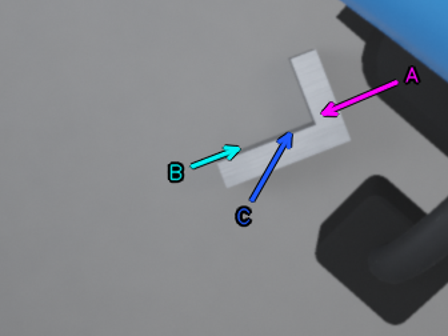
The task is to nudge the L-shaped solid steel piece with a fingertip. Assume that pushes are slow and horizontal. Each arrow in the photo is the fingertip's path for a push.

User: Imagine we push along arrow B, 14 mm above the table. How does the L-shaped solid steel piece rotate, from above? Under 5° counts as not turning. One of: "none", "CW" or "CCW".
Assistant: none
